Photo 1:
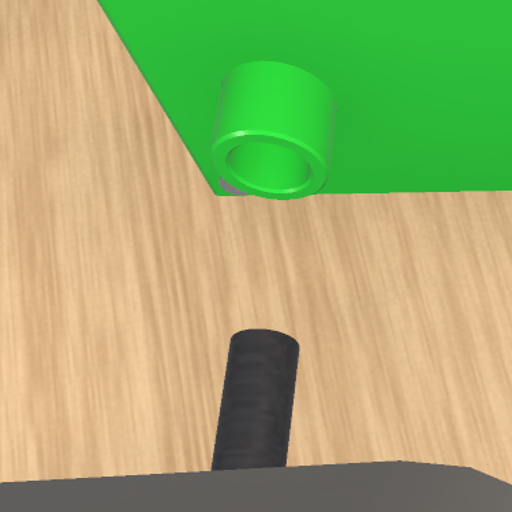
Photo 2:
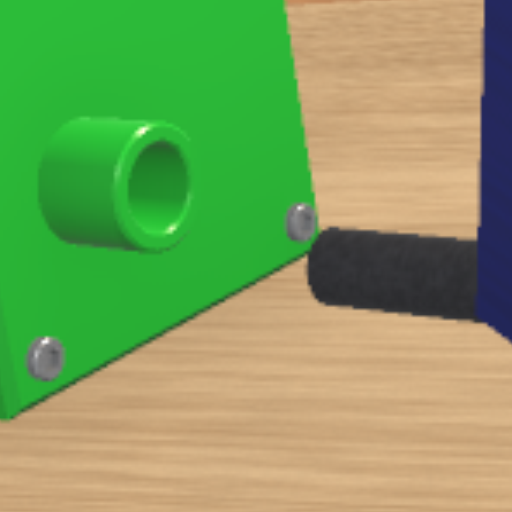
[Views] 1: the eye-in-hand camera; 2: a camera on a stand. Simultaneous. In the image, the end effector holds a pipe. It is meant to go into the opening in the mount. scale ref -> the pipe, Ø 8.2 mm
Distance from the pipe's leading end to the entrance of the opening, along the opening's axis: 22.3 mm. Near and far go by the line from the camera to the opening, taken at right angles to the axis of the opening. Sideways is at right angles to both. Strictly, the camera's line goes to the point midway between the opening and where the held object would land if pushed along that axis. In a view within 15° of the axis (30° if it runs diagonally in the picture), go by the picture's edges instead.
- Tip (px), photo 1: (265, 344)
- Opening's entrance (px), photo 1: (269, 168)
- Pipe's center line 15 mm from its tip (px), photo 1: (250, 453)
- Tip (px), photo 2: (330, 266)
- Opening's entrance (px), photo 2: (160, 187)
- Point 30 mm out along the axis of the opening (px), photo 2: (383, 207)
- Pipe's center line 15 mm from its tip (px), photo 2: (451, 278)
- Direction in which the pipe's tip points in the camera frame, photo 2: [-0.77, -0.03, 0.63]
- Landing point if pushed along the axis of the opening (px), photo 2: (169, 248)
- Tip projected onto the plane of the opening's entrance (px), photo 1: (284, 200)

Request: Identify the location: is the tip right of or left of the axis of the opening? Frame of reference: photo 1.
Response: Right

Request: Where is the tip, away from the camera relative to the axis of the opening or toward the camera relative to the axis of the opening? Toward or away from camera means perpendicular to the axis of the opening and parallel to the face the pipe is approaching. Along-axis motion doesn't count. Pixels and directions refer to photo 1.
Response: Away

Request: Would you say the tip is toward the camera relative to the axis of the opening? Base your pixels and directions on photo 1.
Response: No

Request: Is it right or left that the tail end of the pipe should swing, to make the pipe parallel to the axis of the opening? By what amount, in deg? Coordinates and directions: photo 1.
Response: 0 degrees
